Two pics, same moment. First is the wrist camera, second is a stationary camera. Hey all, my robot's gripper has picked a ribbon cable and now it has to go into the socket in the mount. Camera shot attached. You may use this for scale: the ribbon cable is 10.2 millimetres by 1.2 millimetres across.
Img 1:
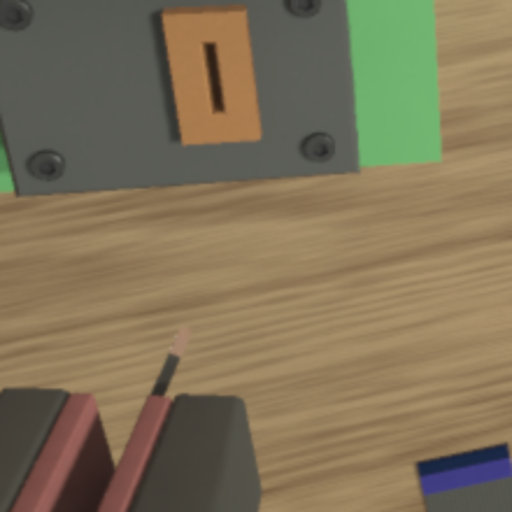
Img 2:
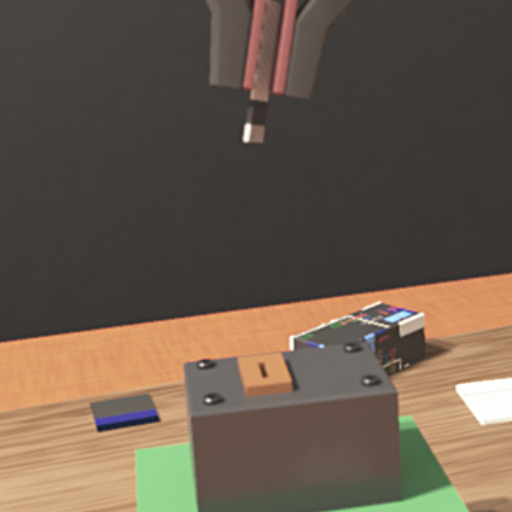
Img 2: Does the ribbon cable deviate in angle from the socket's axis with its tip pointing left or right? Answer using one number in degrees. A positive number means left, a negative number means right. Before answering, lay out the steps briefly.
Tip at (253, 141)
30 mm back along its center line: (271, 16)
If it were straight, that would be at (245, 15)
The difference has a component of 26.1 px right
At about 4.27 px/mm, that's 26.1 / 4.27 = 6.1 mm
Its rear end leans asin(6.1 / 30) = 12° that way, so its tip points left
Answer: 12
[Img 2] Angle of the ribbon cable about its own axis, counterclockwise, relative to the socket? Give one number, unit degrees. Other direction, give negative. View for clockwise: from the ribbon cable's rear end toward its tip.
-26
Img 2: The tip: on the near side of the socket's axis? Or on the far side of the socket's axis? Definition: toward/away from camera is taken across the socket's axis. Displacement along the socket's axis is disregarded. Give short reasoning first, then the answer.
Img 2: tip at (253, 141), socket at (264, 369)
Img 1: tip at (172, 359), socket at (213, 79)
Let g be the gap along the axis, d the offset away from img 2's camera, and s the offset to the right in img 2
s ≈ 0.8 mm
In img 2 it looks 53.6 mm out along the axis: 0.93 g + 0.37 d = 53.6
In img 1 it looks 29.9 mm out along the axis: 0.42 g + 0.9 d + 0.15 s = 29.9
Solving: g = 54.6 mm, d = 7.6 mm
Answer: far side
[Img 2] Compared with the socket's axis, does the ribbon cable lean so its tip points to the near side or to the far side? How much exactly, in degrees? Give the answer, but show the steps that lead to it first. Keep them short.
If it were straight, the ribbon cable would be seen about 80° from end-on
It's seen about 88° from end-on
Its rear end leans 88 - 80 = 8° to the far side, so its tip points to the near side
Answer: 8 degrees to the near side
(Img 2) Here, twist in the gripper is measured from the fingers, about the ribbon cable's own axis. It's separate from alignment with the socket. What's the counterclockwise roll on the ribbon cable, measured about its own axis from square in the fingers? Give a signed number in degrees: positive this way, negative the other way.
-26
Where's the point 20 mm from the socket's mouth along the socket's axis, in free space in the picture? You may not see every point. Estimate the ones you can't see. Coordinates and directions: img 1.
(202, 144)
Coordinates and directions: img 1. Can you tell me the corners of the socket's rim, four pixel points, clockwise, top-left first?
(201, 44), (214, 43), (224, 113), (211, 114)
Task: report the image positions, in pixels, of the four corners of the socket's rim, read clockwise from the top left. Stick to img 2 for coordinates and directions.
(258, 361), (264, 360), (270, 376), (263, 377)
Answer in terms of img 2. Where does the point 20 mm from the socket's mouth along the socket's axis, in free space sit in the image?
(259, 290)
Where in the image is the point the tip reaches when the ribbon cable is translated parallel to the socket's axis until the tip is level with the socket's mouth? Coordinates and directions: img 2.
(266, 357)
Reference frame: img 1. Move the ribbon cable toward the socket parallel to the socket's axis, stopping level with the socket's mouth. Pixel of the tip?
(208, 130)
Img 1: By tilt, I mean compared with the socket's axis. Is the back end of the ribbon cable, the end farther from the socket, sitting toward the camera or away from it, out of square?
Away from it
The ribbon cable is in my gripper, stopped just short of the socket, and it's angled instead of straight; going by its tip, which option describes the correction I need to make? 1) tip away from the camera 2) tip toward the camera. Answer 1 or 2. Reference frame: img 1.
1
